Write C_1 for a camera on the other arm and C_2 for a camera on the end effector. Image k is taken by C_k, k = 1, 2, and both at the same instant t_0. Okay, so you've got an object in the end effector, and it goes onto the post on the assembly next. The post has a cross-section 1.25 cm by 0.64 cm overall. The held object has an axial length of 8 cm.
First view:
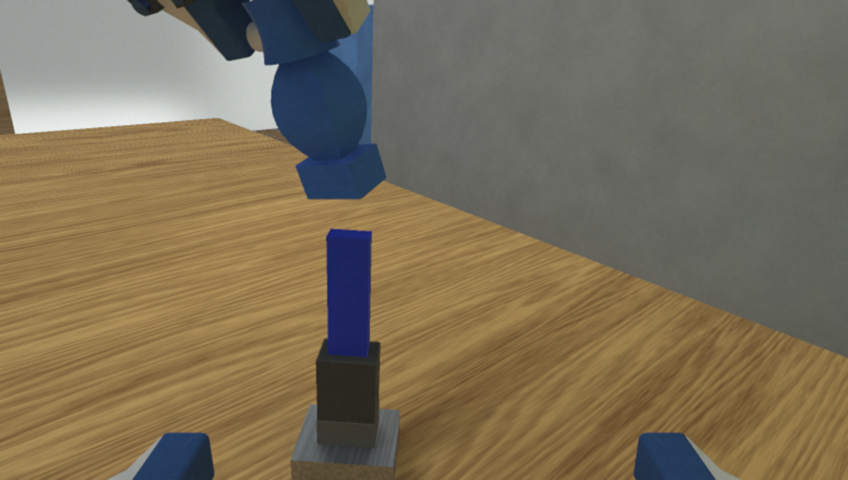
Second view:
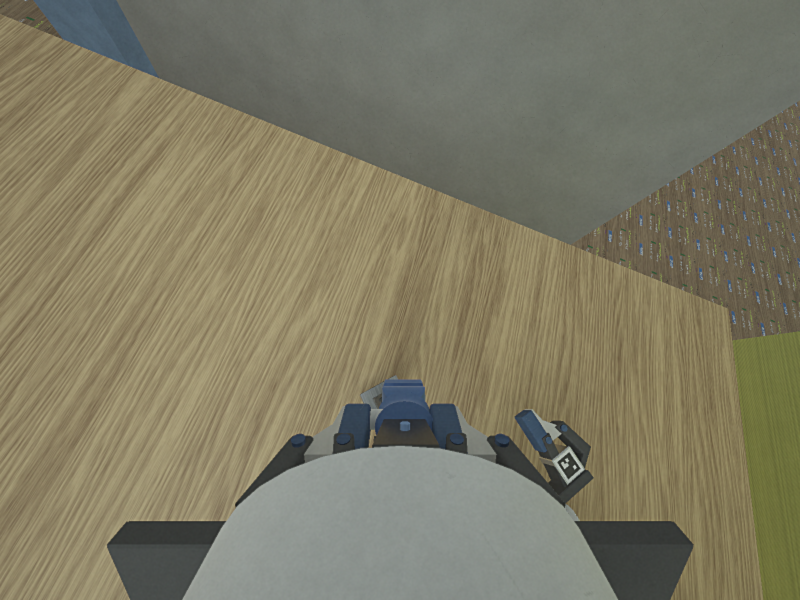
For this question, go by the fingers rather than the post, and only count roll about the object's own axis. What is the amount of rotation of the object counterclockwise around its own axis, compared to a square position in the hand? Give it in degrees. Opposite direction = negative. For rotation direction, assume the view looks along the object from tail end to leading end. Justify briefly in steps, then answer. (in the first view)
Across its leading end, its midline runs from (320, 189) to (375, 188)
Square in the fingers, that would run from (320, 189) to (375, 188)
So it's rolled about 0°
So: 0

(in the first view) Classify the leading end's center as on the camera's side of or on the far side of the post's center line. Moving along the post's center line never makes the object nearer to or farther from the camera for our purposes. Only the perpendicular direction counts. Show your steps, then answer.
The first view: leading end at (347, 188), post at (349, 233)
The second view: leading end at (403, 392), post at (407, 402)
Let g be the gap along the axis, d the offset away from the first view's camera, and s the offset to the right in the first view
s ≈ -0.7 mm
In the first view it looks 13.5 mm out along the axis: 0.93 g + 0.37 d = 13.5
In the second view it looks -2.7 mm out along the axis: 0.23 g - 0.67 d + 0.7 s = -2.7
Solving: g = 11.6 mm, d = 7.3 mm
So: Far side

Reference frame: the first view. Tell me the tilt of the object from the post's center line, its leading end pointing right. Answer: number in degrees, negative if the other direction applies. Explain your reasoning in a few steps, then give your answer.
Leading end at (347, 188)
30 mm back along its center line: (313, 89)
If it were straight, that would be at (347, 84)
The difference has a component of 33.2 px left
At about 3.69 px/mm, that's 33.2 / 3.69 = 9.0 mm
Its tail end leans asin(9.0 / 30) = 17° that way, so its leading end points right
So: 17

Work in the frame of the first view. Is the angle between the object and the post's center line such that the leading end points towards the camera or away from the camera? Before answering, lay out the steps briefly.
If it were straight, the object would be seen about 73° from end-on
It's seen about 70° from end-on
Its tail end leans 73 - 70 = 3° towards the camera, so its leading end points away from the camera
So: Away

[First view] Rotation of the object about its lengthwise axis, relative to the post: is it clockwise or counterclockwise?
Clockwise

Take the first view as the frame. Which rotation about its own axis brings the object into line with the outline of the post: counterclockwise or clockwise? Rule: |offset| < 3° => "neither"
Counterclockwise

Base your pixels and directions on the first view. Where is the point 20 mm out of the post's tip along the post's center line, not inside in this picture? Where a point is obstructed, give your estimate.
(349, 167)

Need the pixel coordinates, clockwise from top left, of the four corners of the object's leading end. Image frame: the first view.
(306, 199), (334, 178), (388, 177), (361, 199)

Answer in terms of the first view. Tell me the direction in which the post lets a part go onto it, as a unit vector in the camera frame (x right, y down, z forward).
[-0.05, 0.92, 0.38]

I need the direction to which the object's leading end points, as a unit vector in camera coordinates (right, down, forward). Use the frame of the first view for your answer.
[0.24, 0.86, 0.45]

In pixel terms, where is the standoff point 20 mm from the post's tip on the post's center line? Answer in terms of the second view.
(415, 403)

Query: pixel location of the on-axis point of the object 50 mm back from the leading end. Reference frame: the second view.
(404, 422)

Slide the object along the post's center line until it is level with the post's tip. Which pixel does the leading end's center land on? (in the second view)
(398, 392)

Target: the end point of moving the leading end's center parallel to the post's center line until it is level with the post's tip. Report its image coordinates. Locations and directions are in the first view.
(347, 224)

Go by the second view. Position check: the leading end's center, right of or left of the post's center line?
Left

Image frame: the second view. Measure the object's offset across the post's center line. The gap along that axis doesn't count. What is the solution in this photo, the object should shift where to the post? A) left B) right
B
